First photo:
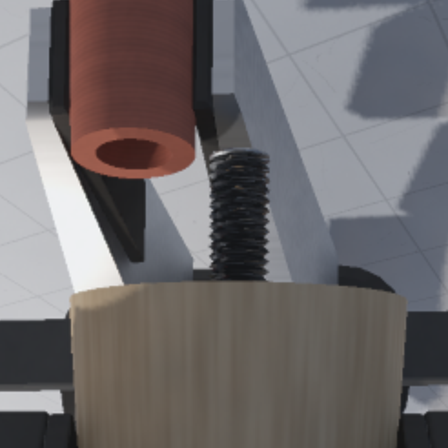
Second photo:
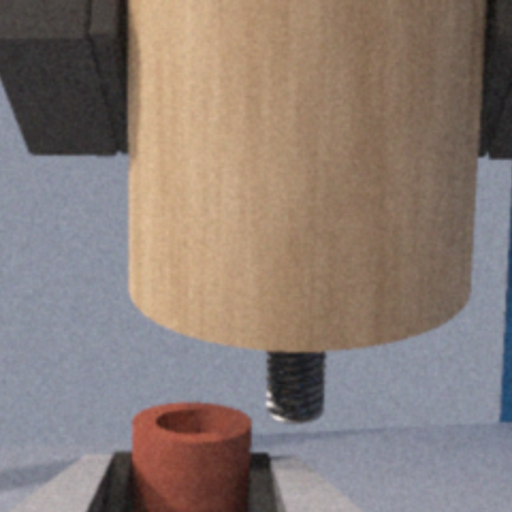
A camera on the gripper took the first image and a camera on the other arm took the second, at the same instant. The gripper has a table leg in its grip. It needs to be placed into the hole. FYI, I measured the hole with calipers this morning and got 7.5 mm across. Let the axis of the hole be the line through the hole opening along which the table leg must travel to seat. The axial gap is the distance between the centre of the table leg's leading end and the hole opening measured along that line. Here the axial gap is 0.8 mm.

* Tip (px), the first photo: (239, 155)
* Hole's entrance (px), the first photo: (133, 154)
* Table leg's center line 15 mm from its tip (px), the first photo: (238, 313)
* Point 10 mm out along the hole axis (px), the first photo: (134, 255)
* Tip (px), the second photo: (295, 412)
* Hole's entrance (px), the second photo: (191, 421)
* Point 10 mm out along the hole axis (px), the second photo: (193, 325)
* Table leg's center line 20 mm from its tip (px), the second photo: (299, 220)
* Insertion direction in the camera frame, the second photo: [-0.01, 0.92, 0.39]
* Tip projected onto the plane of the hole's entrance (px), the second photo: (294, 420)
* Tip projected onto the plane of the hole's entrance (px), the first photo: (239, 146)

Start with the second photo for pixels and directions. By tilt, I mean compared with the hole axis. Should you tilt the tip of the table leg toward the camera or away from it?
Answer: toward

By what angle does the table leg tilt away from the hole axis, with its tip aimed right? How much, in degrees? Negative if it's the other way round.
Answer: 1

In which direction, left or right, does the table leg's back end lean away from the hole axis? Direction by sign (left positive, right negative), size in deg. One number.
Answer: 1

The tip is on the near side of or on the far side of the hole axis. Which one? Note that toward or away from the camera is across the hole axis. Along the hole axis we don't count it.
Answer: Far side

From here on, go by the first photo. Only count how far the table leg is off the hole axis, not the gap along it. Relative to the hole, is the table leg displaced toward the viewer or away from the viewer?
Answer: Toward the viewer

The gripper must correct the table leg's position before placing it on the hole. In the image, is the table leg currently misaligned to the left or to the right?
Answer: To the right

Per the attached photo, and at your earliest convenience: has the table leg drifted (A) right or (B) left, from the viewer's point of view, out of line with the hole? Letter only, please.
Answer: A

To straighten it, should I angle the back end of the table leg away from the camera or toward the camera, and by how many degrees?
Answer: Toward the camera, 8 degrees
